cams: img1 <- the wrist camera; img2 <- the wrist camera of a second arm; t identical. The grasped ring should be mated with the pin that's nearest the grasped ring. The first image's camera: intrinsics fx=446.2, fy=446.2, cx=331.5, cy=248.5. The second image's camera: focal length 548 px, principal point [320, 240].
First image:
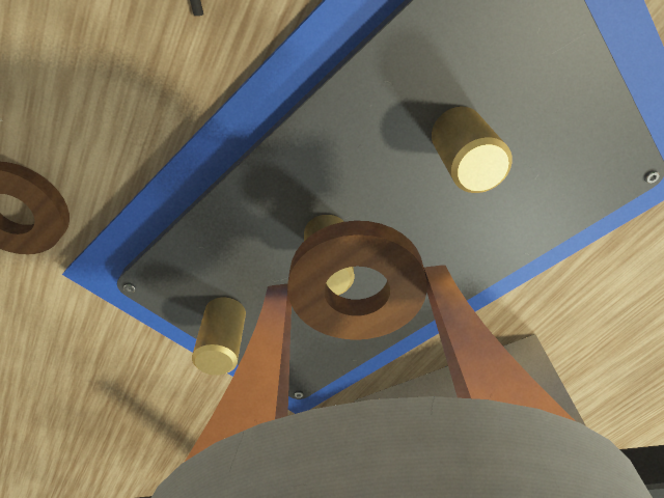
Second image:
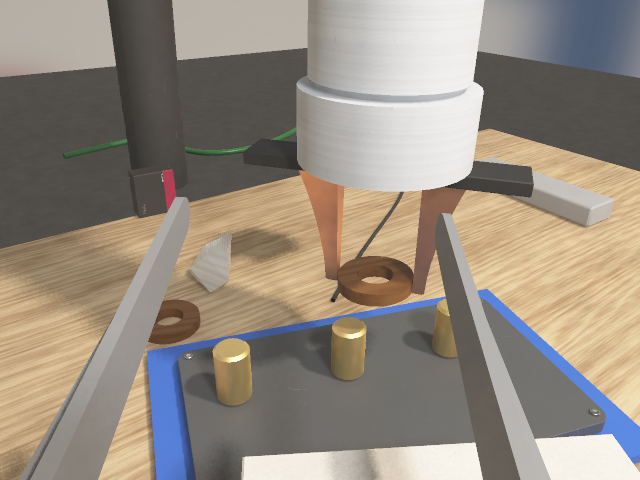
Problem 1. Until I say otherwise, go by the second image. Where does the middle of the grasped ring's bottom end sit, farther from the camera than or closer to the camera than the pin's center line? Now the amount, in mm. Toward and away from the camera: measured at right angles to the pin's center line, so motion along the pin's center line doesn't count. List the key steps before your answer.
The second image: leading end at [375, 285], pin at [349, 325]
The first image: leading end at [356, 275], pin at [328, 280]
Let g be the gap along the axis, d the offset away from the second image's camera, and s the offset to the right in the second image
s ≈ 11.1 mm
In the second image it looks 19.2 mm out along the axis: 0.81 g + 0.59 d - 0.02 s = 19.2
In the first image it looks -0.8 mm out along the axis: 0.64 g - 0.74 d - 0.22 s = -0.8
Solving: g = 15.7 mm, d = 11.4 mm
Answer: Farther, 11.4 mm
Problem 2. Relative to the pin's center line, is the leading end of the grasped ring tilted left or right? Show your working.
Leading end at [375, 285]
10 mm back along its center line: [375, 267]
If it were straight, that would be at [376, 267]
The difference has a component of 1.1 px left
At about 2.14 px/mm, that's 1.1 / 2.14 = 0.5 mm
Its rear end leans asin(0.5 / 10) = 3° that way, so its leading end points right
Answer: Right
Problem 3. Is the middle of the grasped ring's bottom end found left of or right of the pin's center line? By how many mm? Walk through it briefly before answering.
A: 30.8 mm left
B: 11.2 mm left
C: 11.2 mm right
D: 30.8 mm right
Leading end at [375, 285], pin at [349, 325]
Gap along the axis ≈ 15.7 mm
Pushed straight on, it lands at [373, 313]
Its miss has a component of 23.2 px right
Scale that way ≈ 2.08 px/mm
Offset = 23.2 / 2.08 = 11.2 mm
Answer: C
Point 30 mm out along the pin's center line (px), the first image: [332, 353]
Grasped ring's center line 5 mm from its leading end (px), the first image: [356, 288]
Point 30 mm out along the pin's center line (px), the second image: [351, 270]
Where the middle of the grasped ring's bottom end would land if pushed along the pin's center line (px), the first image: [352, 242]
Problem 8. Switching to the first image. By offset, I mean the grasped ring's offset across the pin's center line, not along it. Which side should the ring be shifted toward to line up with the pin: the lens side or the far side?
the far side
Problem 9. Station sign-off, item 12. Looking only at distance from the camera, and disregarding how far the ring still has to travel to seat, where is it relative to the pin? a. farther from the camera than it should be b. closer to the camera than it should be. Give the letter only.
b
